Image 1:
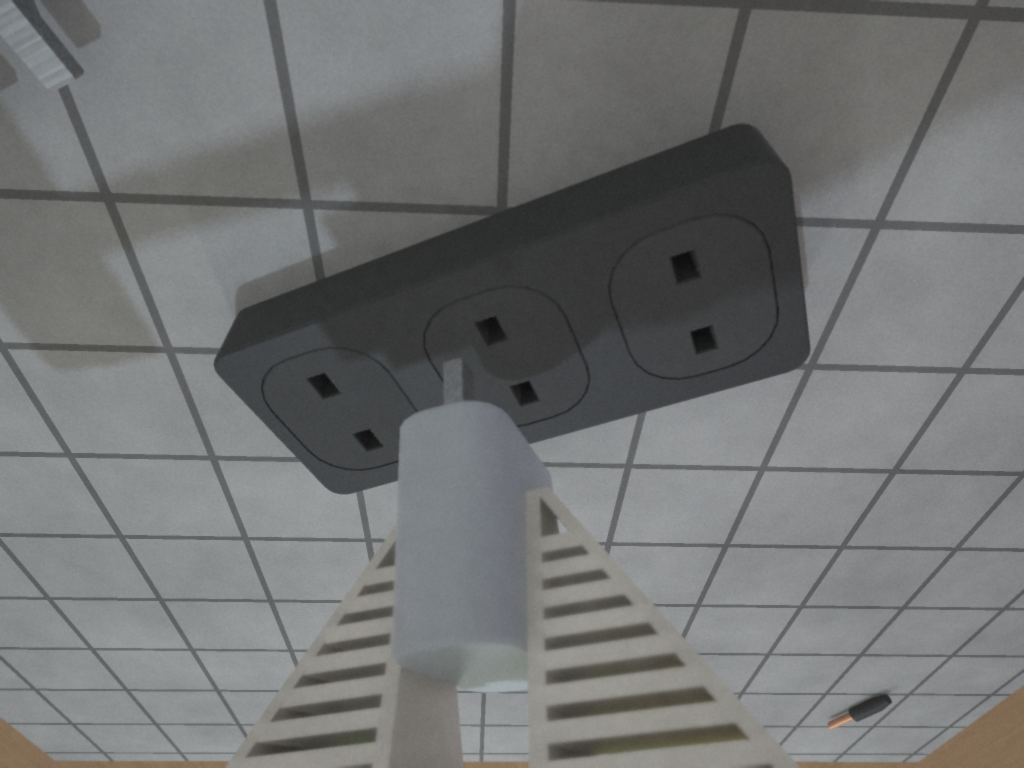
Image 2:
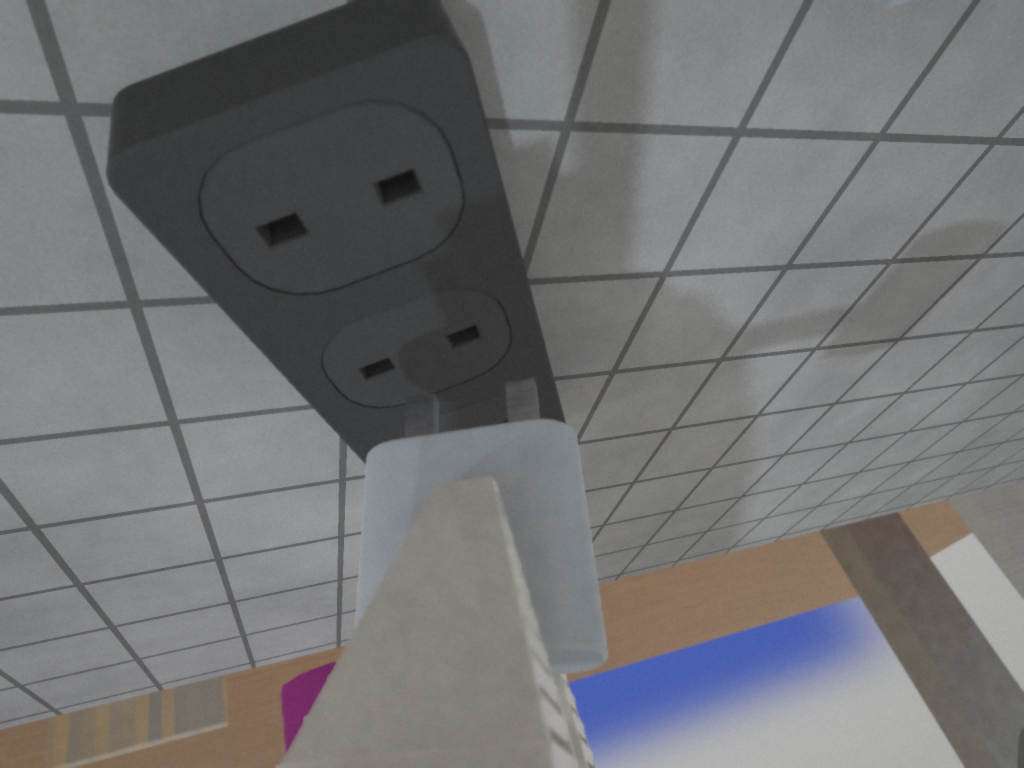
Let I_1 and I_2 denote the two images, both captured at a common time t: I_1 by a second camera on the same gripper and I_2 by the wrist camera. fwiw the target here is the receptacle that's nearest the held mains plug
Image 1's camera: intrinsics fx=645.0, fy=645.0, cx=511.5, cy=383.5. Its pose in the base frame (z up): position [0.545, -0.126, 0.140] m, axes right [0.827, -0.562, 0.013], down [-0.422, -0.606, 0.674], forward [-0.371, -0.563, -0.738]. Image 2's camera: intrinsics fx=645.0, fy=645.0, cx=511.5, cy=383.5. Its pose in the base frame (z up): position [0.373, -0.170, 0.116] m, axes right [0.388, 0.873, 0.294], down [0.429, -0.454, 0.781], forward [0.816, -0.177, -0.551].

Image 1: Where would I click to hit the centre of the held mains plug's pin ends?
(478, 393)
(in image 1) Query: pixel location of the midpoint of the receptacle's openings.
(508, 363)
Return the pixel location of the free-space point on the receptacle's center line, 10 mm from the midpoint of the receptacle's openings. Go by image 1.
(509, 391)
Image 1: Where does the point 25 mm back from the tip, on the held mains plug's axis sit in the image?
(483, 498)
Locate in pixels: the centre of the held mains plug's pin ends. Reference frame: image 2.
(471, 391)
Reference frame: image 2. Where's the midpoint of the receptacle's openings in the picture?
(421, 353)
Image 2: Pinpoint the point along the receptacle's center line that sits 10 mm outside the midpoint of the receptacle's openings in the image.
(430, 386)
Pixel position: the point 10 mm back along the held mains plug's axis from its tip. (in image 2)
(472, 430)
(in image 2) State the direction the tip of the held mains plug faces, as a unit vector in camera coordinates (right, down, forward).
[-0.07, -0.82, 0.57]
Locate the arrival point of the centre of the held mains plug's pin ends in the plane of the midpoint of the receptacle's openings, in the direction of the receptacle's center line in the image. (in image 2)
(451, 331)
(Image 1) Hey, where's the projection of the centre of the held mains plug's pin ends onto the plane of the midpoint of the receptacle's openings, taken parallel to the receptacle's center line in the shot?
(480, 342)
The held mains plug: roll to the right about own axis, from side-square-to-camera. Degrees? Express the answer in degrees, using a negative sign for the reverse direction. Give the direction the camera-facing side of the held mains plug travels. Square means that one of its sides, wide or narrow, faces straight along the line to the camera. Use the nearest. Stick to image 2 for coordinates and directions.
-12
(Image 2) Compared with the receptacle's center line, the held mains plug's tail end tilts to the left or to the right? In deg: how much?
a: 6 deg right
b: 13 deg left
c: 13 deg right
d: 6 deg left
b
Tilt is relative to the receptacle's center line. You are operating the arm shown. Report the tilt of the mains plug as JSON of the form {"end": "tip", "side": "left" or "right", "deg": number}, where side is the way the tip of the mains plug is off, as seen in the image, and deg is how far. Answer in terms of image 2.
{"end": "tip", "side": "right", "deg": 13}
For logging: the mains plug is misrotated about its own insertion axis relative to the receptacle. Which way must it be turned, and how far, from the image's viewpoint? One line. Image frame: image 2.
counterclockwise 2 degrees
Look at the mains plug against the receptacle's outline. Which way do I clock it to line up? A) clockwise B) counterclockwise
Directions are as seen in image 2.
B
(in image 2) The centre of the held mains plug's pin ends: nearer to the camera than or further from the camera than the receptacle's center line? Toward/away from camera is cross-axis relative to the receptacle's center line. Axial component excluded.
Nearer
